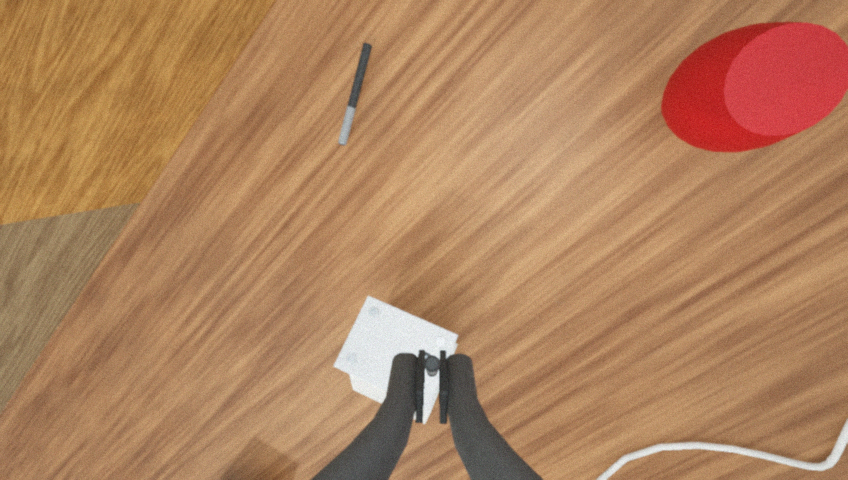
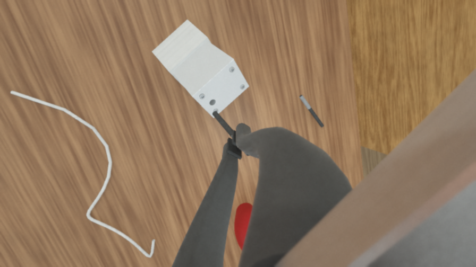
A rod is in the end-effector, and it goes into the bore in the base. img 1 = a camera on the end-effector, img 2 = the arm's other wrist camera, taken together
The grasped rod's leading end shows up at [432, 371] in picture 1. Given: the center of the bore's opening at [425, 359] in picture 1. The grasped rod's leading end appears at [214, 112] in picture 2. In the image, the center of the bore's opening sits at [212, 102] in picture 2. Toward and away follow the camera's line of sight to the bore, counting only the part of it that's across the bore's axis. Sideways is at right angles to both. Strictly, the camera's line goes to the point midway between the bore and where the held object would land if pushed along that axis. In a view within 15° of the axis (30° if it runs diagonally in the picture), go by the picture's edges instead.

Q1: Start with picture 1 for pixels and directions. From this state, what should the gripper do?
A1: Shift the rod 2.5 mm left and 5.1 mm toward the top of the picture. Then push it straight in.
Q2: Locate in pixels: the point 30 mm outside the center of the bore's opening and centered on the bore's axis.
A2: [424, 353]
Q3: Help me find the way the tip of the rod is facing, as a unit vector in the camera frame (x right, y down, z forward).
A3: [0.02, 0.35, 0.94]
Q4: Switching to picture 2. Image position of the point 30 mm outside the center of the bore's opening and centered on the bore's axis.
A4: [231, 123]
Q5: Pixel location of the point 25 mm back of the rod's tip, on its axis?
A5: [231, 132]
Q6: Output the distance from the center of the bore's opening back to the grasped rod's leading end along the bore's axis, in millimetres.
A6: 14.3 mm
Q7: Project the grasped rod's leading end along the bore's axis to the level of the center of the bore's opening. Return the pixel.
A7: [206, 103]
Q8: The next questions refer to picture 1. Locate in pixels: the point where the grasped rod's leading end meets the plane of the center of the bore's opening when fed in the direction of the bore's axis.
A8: [432, 372]
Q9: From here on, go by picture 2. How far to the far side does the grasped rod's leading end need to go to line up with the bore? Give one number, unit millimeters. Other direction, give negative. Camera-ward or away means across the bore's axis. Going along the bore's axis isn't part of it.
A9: 3.6
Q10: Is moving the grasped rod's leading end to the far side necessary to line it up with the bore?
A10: Yes
